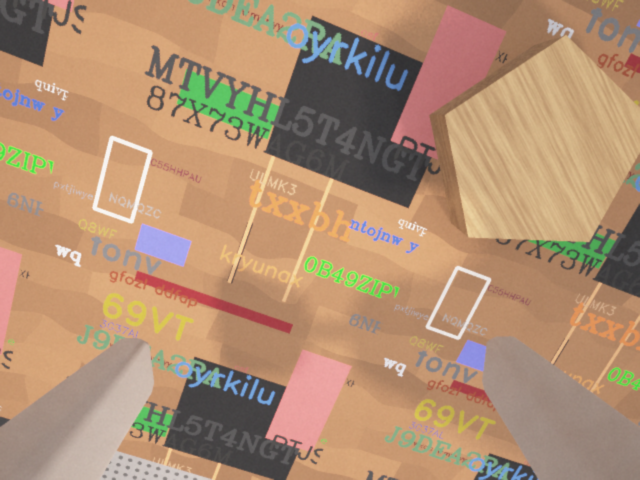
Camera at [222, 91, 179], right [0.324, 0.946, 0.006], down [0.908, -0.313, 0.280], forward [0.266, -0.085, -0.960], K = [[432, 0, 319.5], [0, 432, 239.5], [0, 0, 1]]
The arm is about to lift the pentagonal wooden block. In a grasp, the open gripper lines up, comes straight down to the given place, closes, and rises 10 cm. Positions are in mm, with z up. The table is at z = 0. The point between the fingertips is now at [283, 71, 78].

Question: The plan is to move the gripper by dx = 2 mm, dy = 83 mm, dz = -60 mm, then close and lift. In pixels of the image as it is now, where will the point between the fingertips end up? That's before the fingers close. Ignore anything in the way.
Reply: [522, 220]

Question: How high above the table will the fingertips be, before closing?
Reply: 18 mm

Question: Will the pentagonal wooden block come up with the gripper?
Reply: Yes.
